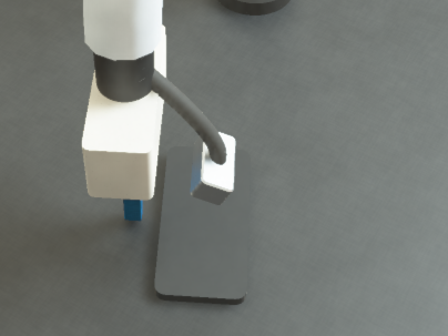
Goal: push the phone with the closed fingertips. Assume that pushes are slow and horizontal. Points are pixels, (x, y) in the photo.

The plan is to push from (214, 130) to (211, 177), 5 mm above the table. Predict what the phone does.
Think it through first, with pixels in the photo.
In the photo, it goes mostly down.
The center of mass is at (204, 220).
The push's line passes through the center of mass.
Pushing down, through the center of mass, slides it with almost no turn.
Answer: It slides along with almost no turn.
